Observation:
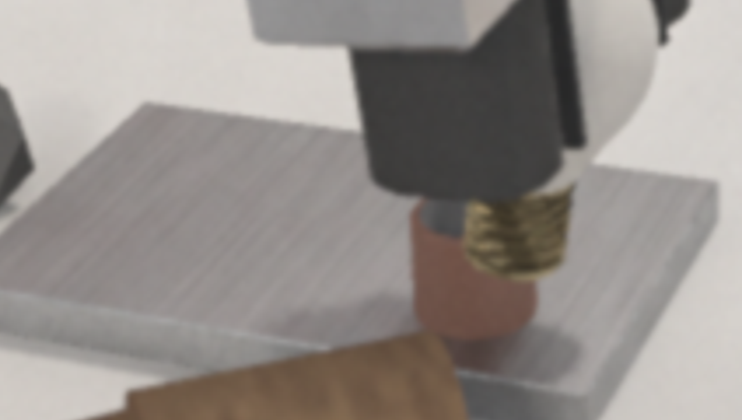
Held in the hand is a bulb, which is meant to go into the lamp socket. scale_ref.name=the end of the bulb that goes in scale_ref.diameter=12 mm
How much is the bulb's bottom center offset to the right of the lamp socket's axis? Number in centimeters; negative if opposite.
+0.47
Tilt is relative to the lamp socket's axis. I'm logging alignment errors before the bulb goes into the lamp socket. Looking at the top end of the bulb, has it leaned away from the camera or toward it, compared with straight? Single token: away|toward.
toward
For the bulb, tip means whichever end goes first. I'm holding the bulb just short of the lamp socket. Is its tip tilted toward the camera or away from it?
Away from the camera.
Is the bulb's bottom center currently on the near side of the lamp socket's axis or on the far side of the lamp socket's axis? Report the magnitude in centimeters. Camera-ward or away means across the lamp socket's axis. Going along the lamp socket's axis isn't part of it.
1.22 cm to the near side
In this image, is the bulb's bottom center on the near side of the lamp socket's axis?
Yes
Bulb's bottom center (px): (514, 254)
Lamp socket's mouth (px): (472, 212)
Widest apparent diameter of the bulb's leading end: 100 px
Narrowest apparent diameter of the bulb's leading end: 55 px
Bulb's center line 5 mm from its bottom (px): (518, 217)
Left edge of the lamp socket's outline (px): (419, 214)
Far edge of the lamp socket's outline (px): (472, 187)
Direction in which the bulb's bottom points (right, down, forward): [-0.06, 0.80, 0.60]
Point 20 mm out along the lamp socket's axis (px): (467, 58)
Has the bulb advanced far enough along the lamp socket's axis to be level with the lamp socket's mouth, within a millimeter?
Yes
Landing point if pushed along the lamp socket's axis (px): (514, 261)
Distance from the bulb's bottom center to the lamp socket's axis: 1.30 cm
